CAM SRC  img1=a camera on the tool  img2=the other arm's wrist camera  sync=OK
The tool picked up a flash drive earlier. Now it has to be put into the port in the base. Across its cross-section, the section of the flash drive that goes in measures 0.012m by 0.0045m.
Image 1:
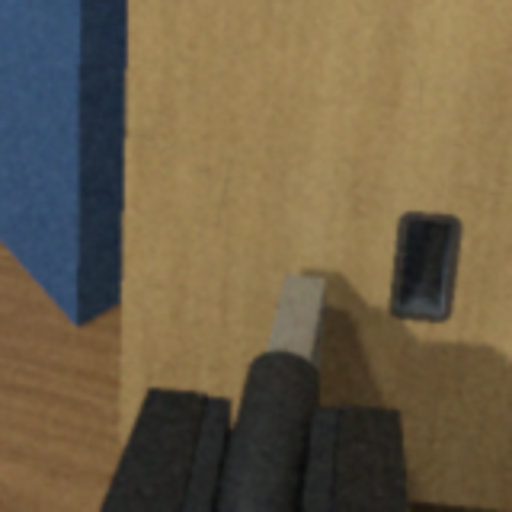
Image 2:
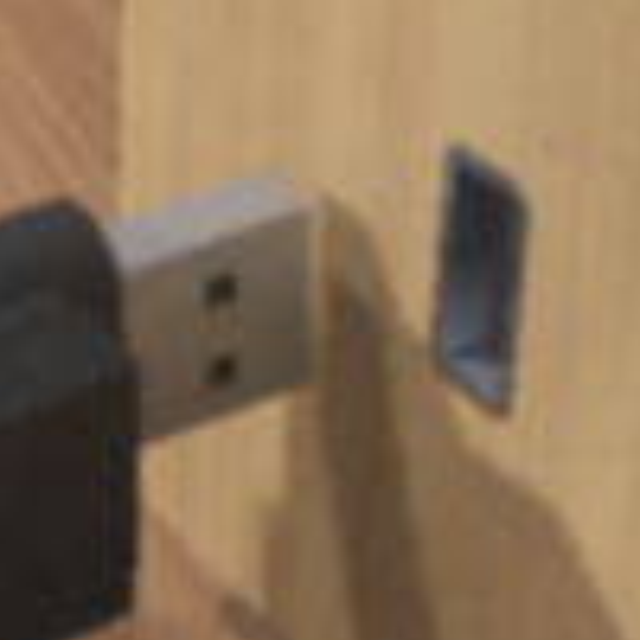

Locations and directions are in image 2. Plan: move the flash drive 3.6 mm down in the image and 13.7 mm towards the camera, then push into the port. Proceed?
No. Tilt the flash drive's back end 5 degrees towards the camera, pivoting on its tip. Then make that move, and guide it straight in.

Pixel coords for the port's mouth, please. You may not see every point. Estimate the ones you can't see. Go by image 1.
[425, 267]

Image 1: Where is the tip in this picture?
[303, 317]

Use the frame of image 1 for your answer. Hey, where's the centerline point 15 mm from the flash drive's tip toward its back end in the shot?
[276, 444]

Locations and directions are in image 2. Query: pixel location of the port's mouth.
[478, 283]

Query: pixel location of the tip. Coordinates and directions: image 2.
[291, 276]

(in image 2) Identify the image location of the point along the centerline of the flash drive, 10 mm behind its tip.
[130, 335]

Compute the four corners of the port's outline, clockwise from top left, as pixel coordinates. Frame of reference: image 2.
[457, 157], [518, 202], [498, 406], [440, 359]

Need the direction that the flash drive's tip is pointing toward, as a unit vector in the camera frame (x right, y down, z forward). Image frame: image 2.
[0.90, -0.32, 0.30]

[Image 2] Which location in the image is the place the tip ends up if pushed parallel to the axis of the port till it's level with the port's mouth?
[326, 264]

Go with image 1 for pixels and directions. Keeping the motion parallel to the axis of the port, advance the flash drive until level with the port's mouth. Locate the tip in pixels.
[305, 301]

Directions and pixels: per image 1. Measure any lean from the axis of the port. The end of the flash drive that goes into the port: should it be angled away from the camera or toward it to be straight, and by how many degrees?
Away from the camera, 3°

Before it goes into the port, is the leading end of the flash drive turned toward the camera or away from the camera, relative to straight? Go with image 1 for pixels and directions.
toward
